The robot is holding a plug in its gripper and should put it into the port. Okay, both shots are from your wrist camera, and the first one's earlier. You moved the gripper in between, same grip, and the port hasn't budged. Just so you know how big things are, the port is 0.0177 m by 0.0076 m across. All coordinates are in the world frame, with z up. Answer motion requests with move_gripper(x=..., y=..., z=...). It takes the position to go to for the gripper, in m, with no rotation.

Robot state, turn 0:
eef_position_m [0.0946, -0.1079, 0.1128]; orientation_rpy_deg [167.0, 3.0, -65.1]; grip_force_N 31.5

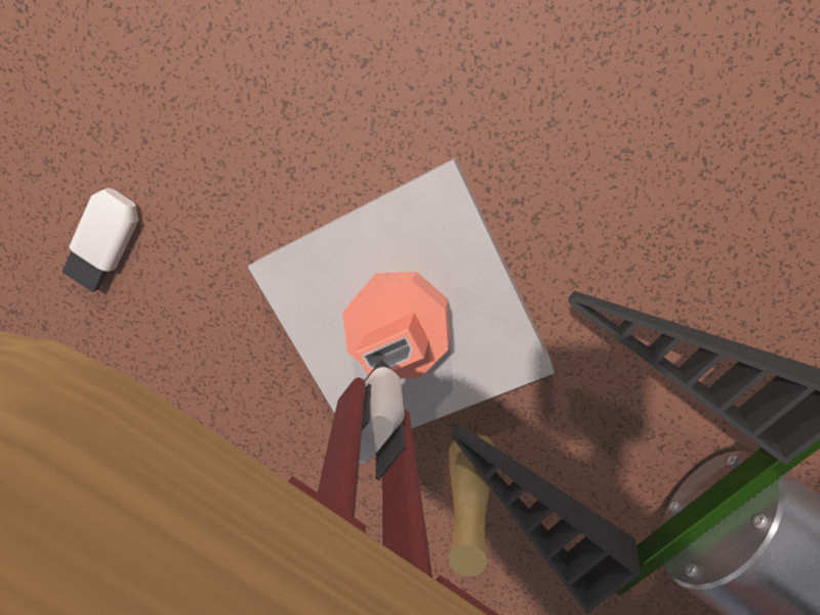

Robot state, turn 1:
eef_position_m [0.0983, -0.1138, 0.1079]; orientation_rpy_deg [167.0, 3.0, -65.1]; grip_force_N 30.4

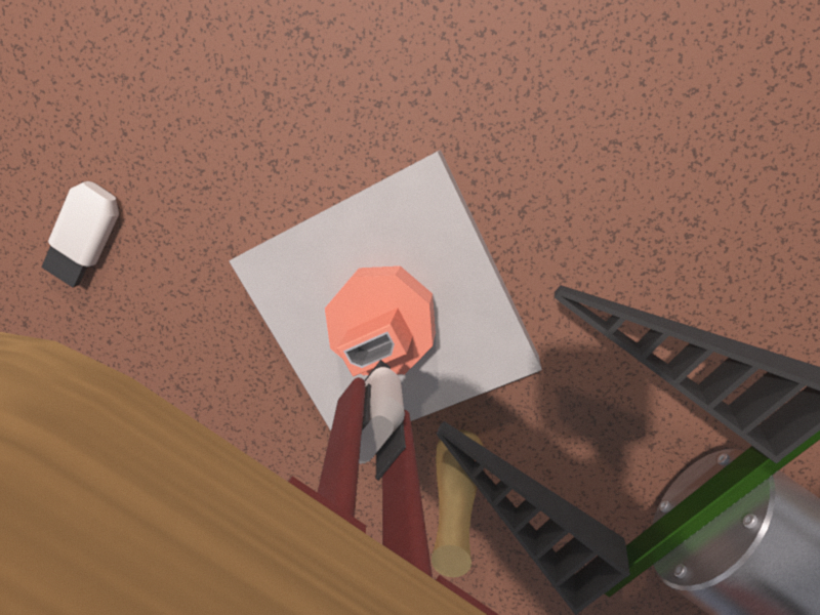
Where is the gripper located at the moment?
[0.0983, -0.1138, 0.1079]
